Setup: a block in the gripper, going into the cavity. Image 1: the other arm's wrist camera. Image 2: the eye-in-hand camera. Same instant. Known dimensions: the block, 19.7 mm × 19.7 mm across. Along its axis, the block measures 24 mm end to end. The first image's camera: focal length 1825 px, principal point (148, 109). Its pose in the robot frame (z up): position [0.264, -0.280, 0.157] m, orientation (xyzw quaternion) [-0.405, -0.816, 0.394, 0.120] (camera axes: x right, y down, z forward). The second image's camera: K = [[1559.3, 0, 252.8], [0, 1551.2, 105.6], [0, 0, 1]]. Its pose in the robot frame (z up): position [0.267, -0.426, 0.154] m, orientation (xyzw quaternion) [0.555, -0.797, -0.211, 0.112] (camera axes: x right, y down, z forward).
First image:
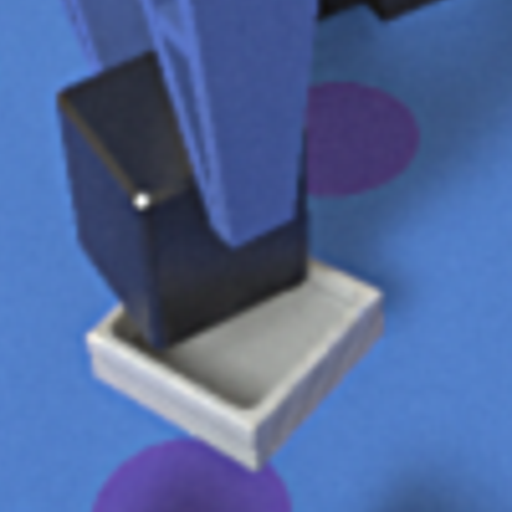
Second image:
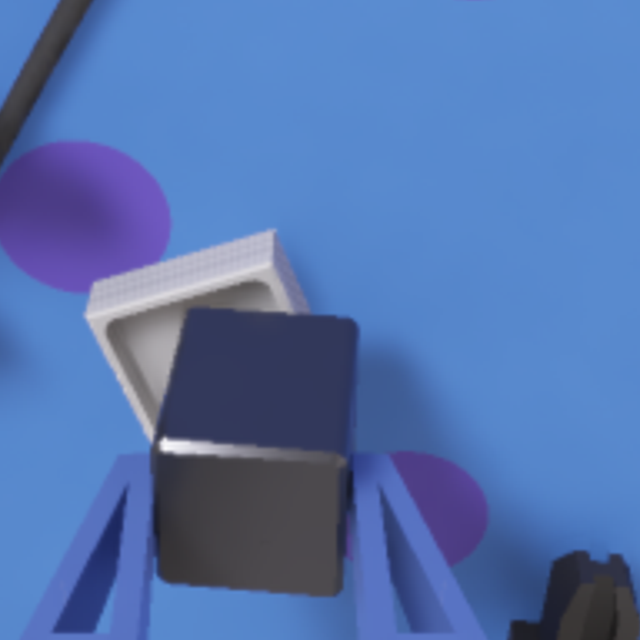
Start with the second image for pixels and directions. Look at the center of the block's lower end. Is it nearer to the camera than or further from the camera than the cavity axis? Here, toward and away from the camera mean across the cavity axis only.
Nearer
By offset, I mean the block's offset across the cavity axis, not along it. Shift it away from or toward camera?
Away
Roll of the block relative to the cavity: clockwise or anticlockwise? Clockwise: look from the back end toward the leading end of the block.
Clockwise
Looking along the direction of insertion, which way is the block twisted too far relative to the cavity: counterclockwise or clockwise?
clockwise
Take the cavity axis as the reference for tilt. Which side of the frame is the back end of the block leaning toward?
Left
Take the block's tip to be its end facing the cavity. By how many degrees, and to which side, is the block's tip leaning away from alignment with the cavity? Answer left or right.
3 degrees, right
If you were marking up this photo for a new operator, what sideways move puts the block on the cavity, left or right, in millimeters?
Left, 7 mm
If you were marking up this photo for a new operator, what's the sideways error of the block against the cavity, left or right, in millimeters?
Right, 7 mm
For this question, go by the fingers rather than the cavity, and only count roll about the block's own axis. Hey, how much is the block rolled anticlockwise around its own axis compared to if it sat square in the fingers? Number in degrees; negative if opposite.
0
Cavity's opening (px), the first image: (233, 311)
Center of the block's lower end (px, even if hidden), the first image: (192, 262)
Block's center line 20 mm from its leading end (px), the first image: (180, 134)
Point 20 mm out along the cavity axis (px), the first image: (215, 181)
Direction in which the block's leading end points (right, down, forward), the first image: [0.08, 0.72, 0.69]
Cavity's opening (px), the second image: (214, 368)
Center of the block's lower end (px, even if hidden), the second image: (271, 377)
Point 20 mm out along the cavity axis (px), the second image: (199, 483)
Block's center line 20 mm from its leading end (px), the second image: (251, 498)
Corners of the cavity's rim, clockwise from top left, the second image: (98, 323), (265, 275), (326, 412), (166, 455)
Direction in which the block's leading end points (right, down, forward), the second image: [0.11, -0.48, 0.87]
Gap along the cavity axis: 3 mm
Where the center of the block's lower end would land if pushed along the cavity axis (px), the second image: (272, 363)
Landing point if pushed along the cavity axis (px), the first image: (195, 277)
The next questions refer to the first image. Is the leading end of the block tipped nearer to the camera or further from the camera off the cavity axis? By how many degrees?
Further, 2 degrees
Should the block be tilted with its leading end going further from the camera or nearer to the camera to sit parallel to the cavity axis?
Nearer
